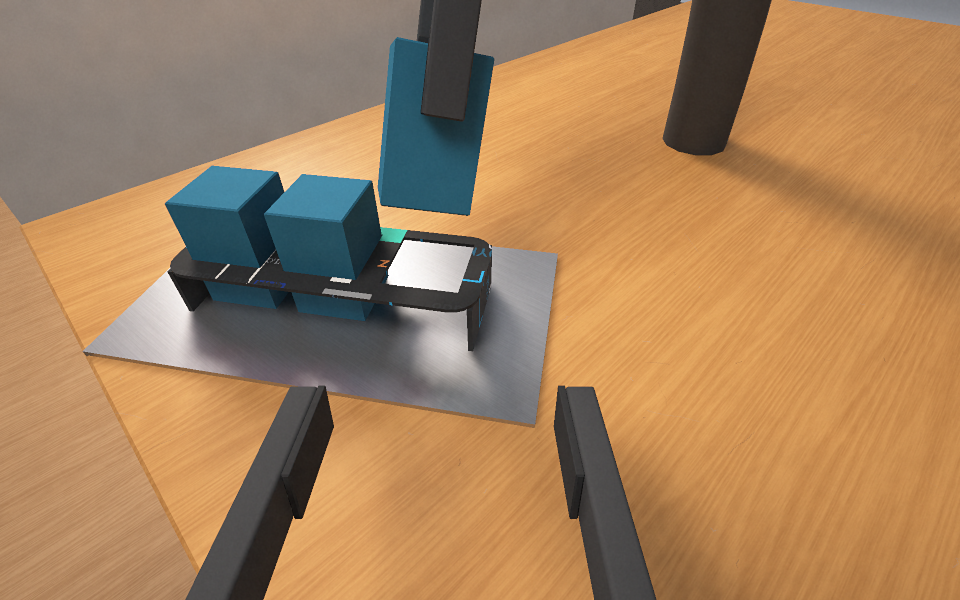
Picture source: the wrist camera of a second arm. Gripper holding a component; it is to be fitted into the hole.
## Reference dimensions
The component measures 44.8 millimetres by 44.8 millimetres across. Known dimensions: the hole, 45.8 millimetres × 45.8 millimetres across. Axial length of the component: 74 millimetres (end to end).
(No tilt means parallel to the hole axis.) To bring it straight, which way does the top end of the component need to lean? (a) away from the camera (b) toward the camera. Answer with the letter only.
b

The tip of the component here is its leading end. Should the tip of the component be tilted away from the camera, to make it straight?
Yes

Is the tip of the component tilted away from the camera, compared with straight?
No

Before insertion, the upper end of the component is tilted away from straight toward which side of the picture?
Right

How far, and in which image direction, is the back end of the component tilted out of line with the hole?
13° to the right

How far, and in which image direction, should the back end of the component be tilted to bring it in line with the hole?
13° to the left

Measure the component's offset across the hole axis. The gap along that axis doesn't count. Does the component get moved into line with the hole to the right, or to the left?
right

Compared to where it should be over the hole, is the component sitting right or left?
left
